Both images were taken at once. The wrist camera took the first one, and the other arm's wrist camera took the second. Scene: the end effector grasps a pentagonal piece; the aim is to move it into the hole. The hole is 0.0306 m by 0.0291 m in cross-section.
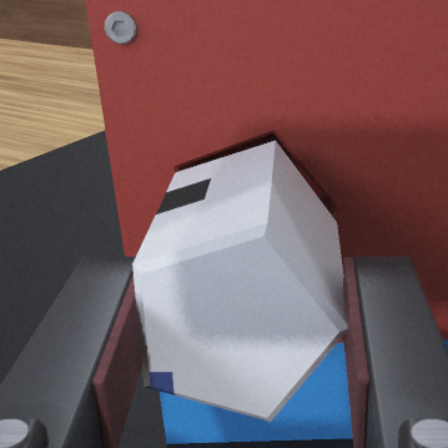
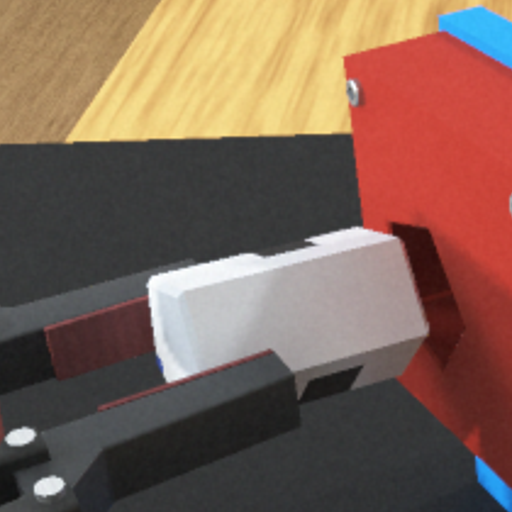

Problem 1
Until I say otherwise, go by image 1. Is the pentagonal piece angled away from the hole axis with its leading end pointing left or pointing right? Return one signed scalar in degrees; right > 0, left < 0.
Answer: 1
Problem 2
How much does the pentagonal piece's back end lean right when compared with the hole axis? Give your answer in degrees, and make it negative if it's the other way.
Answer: -1
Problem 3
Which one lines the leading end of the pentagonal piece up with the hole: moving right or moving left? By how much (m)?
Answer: Right, 0.0002 m
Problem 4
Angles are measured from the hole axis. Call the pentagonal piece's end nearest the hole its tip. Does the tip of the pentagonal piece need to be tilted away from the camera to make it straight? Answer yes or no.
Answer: no
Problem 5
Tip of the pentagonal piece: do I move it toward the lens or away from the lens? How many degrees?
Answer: Toward the lens, 4°
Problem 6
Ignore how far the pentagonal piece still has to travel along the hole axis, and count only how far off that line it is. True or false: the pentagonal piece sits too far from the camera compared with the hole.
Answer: False
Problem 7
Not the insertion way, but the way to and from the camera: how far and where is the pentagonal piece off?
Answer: 1.3 mm too close to the camera
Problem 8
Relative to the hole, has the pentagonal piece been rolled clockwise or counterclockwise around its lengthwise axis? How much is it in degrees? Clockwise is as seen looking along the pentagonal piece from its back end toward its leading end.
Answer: Clockwise, 2 deg
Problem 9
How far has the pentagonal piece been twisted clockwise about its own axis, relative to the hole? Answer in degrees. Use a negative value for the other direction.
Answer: 2
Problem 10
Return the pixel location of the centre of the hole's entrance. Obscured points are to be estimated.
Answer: [251, 213]
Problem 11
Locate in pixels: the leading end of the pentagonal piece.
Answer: [249, 220]
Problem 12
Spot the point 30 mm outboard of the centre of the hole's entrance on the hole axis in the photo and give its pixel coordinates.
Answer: [242, 288]
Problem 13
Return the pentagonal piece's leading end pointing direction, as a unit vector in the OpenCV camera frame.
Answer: [0.00, -0.42, 0.91]
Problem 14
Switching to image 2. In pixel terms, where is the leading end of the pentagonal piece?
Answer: [394, 295]
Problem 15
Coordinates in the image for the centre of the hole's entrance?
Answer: [423, 291]
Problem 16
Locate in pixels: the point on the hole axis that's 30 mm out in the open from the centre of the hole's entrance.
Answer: [282, 338]
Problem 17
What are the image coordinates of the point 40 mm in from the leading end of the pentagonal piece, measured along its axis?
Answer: [197, 347]
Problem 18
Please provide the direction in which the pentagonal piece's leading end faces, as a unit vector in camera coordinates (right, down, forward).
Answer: [0.85, -0.26, 0.45]
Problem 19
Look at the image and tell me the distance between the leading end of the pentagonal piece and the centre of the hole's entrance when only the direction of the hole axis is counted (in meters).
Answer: 0.0063 m
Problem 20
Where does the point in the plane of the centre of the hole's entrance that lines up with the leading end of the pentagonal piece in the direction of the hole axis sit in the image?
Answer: [422, 285]
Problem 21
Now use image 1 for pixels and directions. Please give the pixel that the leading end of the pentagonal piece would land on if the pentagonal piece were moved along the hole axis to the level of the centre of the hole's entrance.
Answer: [251, 207]
